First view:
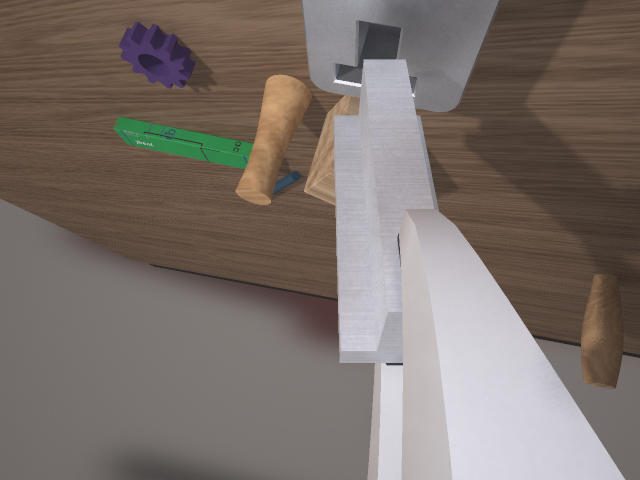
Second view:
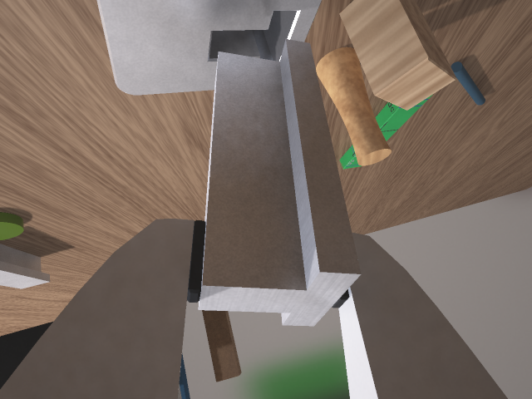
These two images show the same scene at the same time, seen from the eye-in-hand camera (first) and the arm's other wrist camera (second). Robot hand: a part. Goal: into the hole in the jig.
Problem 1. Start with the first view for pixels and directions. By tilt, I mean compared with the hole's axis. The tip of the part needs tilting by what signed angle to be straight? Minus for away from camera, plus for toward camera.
+17.7°

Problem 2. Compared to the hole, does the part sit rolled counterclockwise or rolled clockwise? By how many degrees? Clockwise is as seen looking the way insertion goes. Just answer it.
clockwise, 1.1°

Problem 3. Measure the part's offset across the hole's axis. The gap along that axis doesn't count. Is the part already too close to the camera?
Yes

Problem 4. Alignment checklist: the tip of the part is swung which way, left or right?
left

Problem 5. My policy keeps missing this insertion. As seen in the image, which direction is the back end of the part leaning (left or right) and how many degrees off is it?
Right, 13.3 degrees
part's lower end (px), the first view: (379, 99)
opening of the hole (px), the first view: (376, 59)
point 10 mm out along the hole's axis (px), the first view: (369, 85)
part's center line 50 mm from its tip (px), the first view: (395, 235)
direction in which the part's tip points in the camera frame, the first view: [0.00, -0.82, 0.57]
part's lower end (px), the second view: (258, 74)
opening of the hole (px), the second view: (250, 45)
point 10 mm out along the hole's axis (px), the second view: (257, 68)
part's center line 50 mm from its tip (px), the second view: (264, 196)
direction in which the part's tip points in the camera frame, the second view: [-0.04, -0.79, 0.61]
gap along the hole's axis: 16.2 mm
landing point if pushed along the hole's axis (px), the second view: (246, 36)
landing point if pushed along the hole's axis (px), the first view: (390, 57)
